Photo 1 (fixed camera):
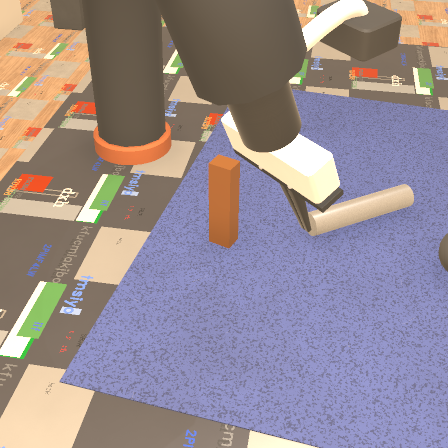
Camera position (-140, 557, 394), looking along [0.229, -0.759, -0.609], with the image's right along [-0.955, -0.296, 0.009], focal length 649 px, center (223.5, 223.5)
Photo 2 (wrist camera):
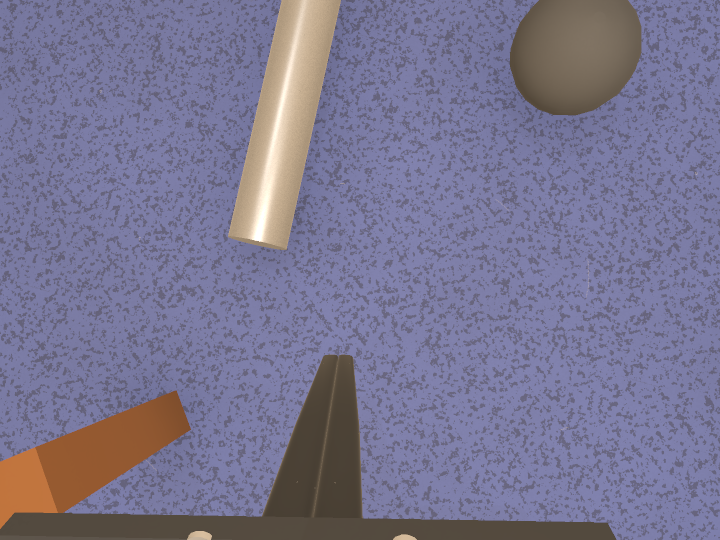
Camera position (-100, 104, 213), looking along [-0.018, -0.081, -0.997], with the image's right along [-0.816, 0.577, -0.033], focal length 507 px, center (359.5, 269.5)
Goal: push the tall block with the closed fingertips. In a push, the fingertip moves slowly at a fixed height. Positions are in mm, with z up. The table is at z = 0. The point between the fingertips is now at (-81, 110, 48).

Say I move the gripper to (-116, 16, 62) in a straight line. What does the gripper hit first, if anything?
Nothing
